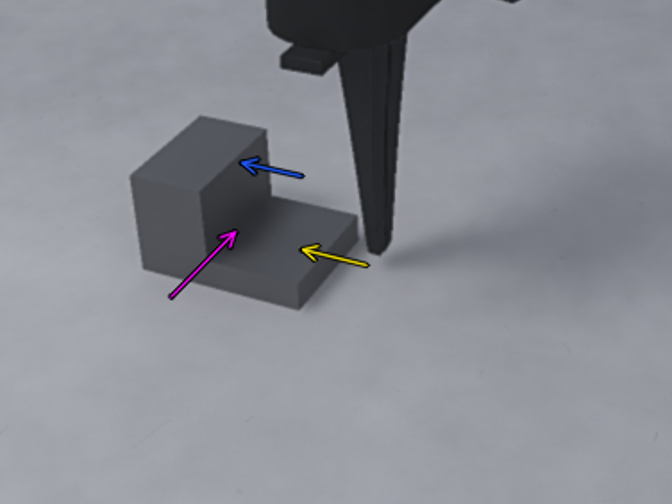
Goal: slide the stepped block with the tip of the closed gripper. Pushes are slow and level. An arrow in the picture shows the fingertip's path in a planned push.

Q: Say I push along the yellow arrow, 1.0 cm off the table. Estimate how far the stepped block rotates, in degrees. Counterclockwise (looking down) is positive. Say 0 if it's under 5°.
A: 0
